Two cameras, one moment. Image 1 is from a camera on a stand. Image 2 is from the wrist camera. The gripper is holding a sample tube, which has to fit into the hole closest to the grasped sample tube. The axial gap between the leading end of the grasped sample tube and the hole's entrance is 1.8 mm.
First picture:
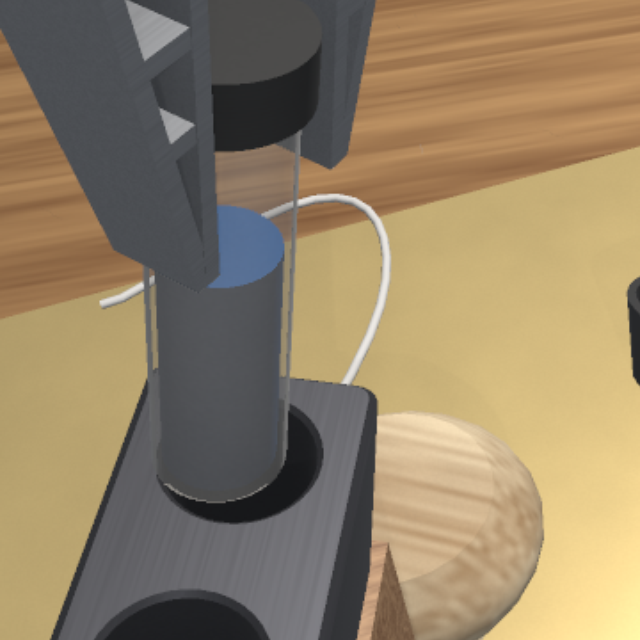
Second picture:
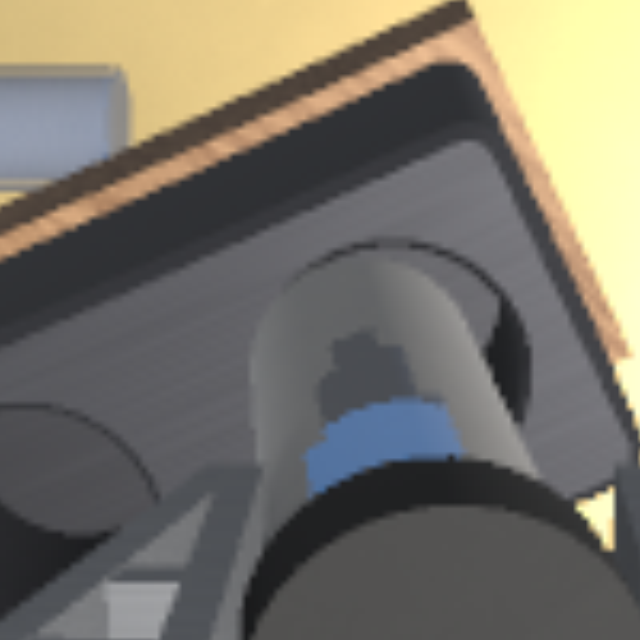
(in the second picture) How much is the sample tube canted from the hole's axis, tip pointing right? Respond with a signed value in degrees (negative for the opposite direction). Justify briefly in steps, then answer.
Tip at [362, 363]
50 mm back along its center line: [413, 562]
If it were straight, that would be at [362, 559]
The difference has a component of 51.6 px right
At about 15.81 px/mm, that's 51.6 / 15.81 = 3.3 mm
Its tail end leans asin(3.3 / 50) = 4° that way, so its tip points left
=> -4
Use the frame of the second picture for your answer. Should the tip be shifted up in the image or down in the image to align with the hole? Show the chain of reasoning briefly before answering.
Tip at [362, 363], hole at [392, 375]
Gap along the axis ≈ 1.8 mm
Pushed straight in, it lands at [362, 358]
Its miss has a component of 17.6 px up in the image
Scale that way ≈ 11.19 px/mm
Offset = 17.6 / 11.19 = 1.6 mm
=> down
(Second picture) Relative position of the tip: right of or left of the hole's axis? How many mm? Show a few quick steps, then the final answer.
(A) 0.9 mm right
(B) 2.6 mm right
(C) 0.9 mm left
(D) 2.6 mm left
Tip at [362, 363], hole at [392, 375]
Gap along the axis ≈ 1.8 mm
Pushed straight in, it lands at [362, 358]
Its miss has a component of 30.4 px left
Scale that way ≈ 11.7 px/mm
Offset = 30.4 / 11.7 = 2.6 mm
=> D
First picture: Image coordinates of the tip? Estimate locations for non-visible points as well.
[219, 455]
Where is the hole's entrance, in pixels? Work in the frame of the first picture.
[240, 455]
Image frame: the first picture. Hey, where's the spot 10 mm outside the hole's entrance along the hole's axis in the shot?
[237, 411]
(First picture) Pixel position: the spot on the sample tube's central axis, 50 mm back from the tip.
[219, 184]
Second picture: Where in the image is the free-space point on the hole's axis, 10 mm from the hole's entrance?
[394, 406]
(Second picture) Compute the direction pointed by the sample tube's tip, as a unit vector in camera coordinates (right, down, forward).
[-0.10, -0.01, 1.00]
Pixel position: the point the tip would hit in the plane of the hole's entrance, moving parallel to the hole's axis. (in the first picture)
[220, 462]
